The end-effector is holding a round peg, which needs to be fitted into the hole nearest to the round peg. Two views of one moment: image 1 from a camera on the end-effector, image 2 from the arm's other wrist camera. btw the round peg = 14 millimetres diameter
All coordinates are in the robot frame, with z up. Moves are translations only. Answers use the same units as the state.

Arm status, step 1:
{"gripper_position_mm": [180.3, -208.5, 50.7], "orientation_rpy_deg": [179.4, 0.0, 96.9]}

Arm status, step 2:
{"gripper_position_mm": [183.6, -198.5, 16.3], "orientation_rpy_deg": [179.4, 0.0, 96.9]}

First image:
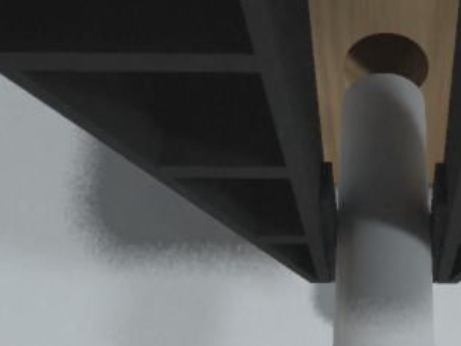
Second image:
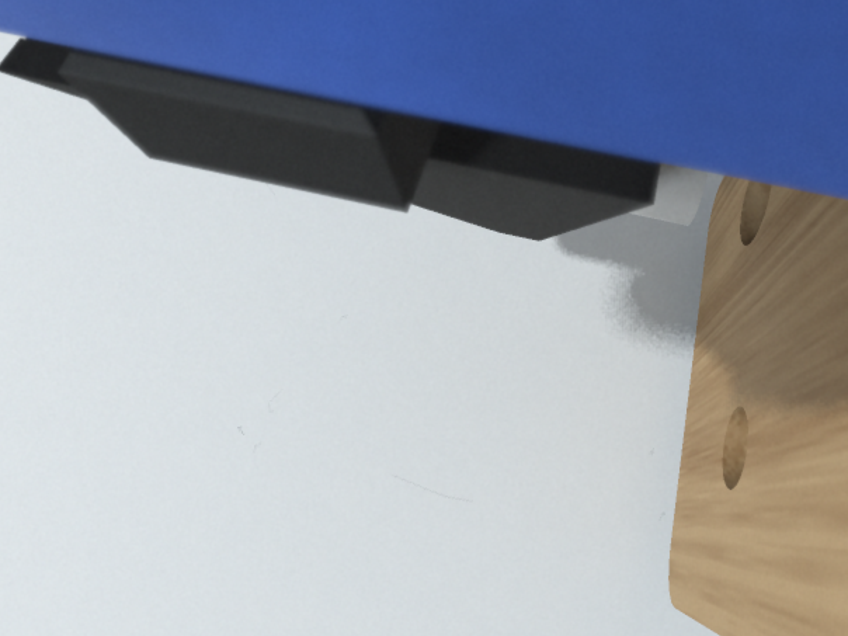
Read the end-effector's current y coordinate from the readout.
-198.5 mm
